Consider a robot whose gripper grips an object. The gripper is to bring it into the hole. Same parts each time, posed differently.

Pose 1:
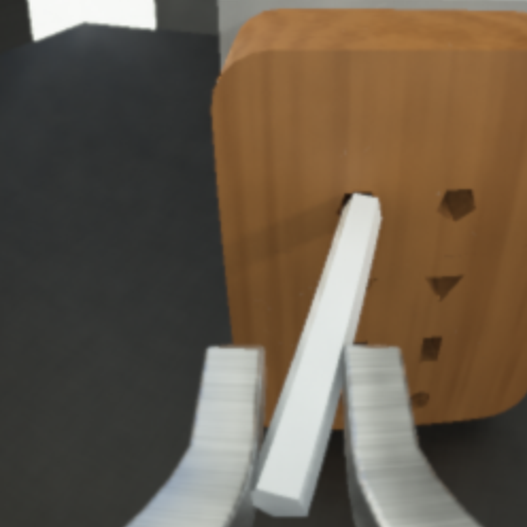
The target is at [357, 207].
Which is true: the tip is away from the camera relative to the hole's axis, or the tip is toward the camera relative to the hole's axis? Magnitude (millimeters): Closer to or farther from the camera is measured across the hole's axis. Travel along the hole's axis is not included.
Toward, 1 mm
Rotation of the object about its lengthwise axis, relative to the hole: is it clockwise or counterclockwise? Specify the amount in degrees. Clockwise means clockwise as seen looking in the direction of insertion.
Clockwise, 7 degrees

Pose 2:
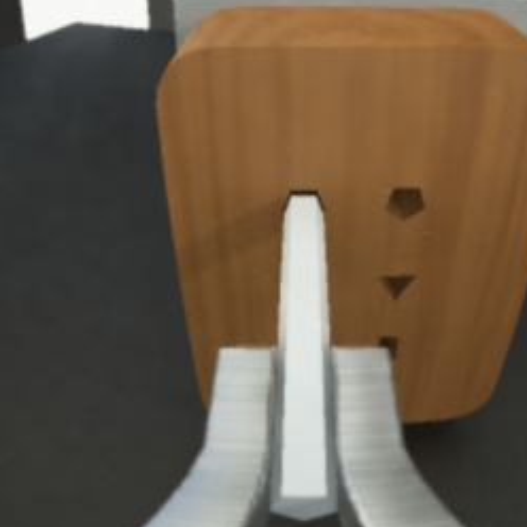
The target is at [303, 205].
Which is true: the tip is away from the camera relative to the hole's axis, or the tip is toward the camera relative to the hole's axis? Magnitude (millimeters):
0 mm
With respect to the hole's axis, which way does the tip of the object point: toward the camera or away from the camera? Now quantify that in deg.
0 degrees
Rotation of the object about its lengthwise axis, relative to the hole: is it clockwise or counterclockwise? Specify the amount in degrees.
0 degrees

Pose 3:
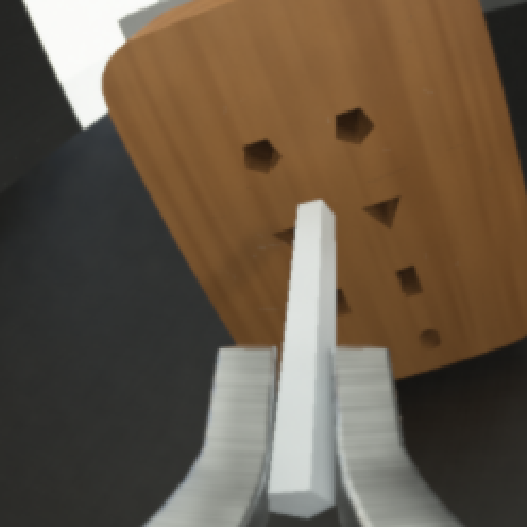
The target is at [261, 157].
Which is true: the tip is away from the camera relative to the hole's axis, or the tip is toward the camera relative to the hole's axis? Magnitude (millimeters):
Away, 6 mm
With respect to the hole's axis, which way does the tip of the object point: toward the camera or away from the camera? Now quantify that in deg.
Toward, 1 degree
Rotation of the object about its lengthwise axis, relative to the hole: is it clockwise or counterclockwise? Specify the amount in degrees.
Clockwise, 3 degrees

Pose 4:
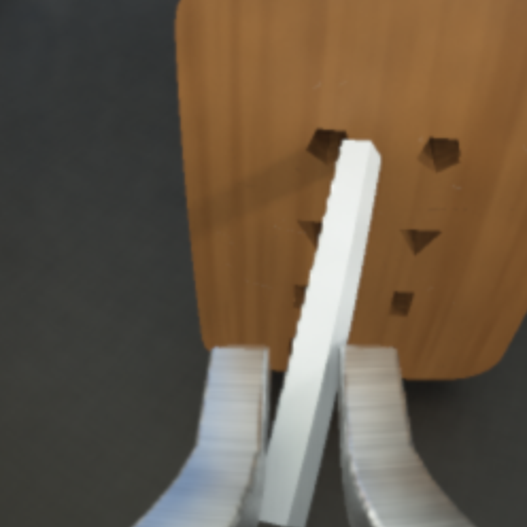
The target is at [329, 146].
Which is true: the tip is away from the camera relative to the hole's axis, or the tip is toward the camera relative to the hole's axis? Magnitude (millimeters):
Toward, 1 mm
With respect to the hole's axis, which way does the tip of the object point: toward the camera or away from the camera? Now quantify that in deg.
Toward, 17 degrees
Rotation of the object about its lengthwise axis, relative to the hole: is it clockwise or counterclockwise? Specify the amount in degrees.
Counterclockwise, 11 degrees

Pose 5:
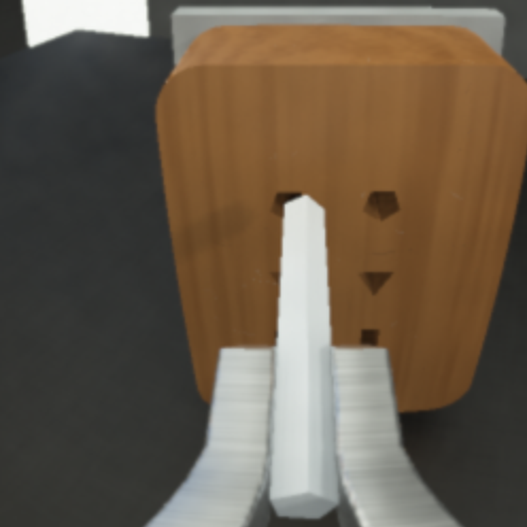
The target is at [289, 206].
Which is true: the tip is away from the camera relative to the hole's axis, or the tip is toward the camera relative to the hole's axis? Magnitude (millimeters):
Toward, 6 mm
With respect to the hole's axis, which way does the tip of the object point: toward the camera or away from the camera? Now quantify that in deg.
0 degrees
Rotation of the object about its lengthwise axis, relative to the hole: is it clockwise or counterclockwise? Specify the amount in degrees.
Counterclockwise, 27 degrees

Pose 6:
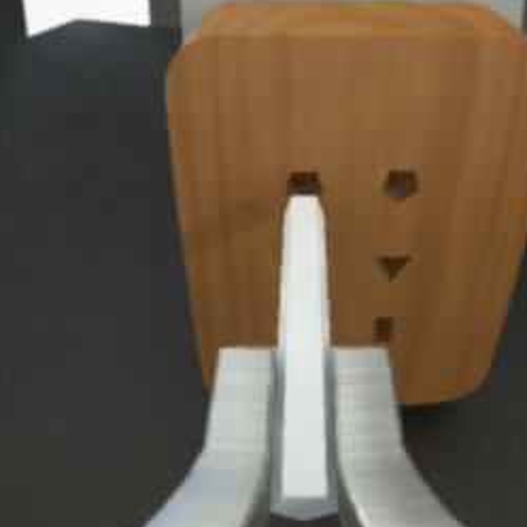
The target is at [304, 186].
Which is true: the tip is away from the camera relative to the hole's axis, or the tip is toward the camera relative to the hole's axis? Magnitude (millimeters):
0 mm
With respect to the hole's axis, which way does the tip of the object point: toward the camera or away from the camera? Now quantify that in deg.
0 degrees
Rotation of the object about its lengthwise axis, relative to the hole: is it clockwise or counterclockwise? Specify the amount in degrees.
0 degrees
